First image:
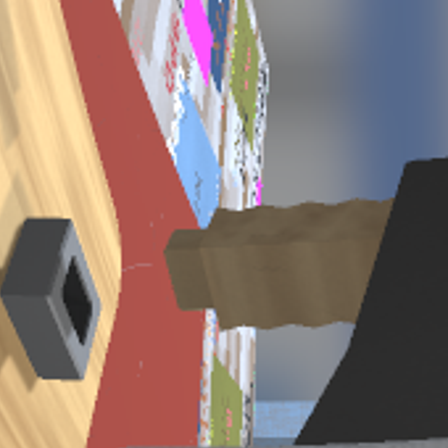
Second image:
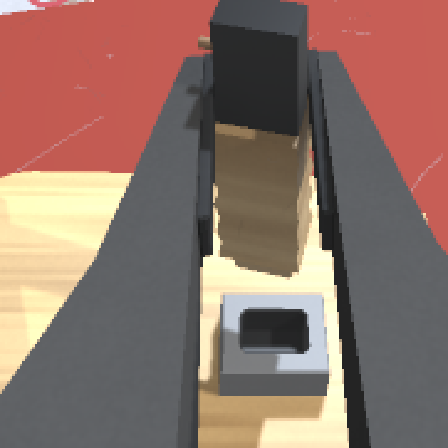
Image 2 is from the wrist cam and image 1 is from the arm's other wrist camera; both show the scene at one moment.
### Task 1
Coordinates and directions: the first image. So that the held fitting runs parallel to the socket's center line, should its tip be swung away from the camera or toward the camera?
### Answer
toward
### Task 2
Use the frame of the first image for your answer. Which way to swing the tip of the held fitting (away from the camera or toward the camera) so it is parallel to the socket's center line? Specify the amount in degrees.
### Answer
toward, 5°
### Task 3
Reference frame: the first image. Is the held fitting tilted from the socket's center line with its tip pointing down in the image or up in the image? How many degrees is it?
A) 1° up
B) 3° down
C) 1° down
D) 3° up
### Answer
B
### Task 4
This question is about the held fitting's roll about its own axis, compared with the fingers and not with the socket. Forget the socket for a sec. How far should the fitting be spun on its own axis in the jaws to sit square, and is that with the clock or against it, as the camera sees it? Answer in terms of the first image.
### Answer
16 degrees against the clock
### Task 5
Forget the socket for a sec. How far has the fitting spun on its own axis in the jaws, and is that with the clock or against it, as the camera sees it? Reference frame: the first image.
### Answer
16 degrees with the clock
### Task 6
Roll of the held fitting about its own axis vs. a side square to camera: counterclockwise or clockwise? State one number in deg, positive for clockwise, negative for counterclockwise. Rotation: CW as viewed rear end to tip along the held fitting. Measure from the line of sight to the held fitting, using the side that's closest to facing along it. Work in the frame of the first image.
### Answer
-32
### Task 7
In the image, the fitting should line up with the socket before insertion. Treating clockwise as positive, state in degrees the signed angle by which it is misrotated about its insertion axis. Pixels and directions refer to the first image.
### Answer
+16°
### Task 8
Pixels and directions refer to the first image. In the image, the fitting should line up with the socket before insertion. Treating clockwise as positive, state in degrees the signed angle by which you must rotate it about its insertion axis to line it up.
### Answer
-16°
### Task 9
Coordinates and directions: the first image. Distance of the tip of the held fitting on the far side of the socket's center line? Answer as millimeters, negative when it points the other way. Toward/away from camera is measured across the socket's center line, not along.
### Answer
1.2
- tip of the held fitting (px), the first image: (176, 270)
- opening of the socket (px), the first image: (78, 301)
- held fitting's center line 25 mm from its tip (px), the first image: (361, 261)
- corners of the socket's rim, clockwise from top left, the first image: (73, 254), (93, 307), (83, 347), (61, 294)
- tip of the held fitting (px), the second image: (267, 257)
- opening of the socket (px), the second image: (274, 330)
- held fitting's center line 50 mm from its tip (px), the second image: (259, 32)
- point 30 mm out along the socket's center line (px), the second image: (290, 215)
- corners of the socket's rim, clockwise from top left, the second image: (241, 310), (305, 310), (308, 351), (241, 351)
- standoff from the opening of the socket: 13.5 mm
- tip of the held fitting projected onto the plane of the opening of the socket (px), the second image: (261, 306)
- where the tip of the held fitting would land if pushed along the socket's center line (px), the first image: (80, 267)
